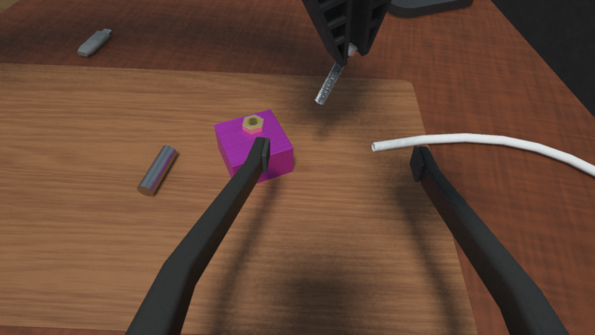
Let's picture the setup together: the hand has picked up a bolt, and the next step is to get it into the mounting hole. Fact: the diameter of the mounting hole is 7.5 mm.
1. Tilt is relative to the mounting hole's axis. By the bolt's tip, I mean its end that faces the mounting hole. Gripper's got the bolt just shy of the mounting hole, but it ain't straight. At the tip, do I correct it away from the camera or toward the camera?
Away
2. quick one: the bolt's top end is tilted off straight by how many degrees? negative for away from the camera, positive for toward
-16°
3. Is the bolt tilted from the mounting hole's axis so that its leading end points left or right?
Left
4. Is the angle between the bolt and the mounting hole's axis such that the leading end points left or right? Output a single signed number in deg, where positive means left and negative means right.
24
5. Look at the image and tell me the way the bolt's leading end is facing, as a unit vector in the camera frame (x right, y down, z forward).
[-0.43, 0.75, 0.50]
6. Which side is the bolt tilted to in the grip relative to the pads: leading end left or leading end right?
Left
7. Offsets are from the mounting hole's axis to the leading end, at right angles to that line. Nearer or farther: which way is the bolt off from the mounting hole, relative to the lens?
Nearer
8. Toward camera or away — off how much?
12.9 mm toward the camera.
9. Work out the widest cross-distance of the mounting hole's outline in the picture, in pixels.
11 px
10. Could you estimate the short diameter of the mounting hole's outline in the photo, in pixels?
8 px
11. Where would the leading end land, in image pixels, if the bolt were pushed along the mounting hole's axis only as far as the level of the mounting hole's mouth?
(316, 135)
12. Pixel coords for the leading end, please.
(319, 102)
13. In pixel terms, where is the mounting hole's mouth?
(252, 121)
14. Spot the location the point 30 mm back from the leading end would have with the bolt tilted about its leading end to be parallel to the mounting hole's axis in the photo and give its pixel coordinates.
(323, 58)
